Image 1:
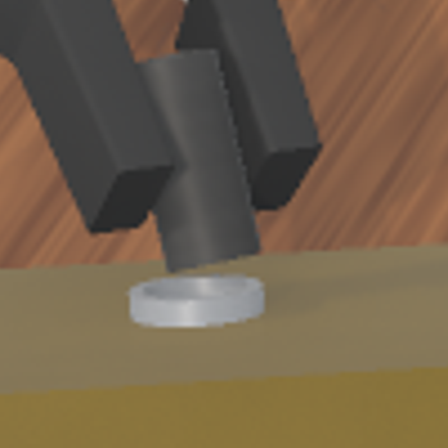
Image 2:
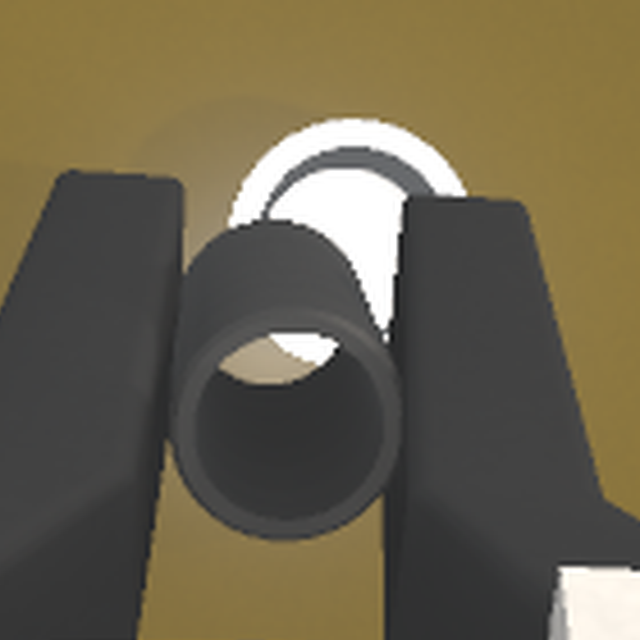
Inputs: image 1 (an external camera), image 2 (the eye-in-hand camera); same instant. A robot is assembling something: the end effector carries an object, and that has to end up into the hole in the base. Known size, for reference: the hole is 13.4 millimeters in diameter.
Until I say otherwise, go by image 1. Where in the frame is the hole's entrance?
(195, 287)
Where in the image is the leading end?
(215, 263)
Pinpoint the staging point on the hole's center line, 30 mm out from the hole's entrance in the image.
(175, 49)
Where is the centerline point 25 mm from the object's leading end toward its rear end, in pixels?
(169, 70)
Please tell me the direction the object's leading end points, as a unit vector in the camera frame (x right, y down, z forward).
[0.21, 0.96, 0.21]
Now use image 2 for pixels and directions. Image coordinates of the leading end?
(270, 311)
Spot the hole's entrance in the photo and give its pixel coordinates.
(353, 242)
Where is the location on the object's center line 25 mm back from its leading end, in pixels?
(288, 418)
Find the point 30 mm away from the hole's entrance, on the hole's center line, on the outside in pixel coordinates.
(374, 219)
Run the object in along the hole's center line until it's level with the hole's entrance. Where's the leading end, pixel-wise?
(270, 311)
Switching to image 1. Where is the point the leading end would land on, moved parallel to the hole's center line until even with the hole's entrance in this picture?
(216, 276)
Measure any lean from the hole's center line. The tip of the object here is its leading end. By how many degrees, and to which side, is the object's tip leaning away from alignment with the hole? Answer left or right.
9 degrees, right
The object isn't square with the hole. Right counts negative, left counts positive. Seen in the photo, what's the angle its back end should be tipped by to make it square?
-9°
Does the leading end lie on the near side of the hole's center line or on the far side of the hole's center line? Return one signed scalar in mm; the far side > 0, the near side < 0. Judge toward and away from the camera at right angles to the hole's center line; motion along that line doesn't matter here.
7
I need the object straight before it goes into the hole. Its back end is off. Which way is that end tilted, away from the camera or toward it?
Away from the camera.
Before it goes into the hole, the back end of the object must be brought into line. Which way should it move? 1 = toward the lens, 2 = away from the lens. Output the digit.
1
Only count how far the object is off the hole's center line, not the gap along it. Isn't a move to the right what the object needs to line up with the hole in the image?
No
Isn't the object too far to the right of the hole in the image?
Yes
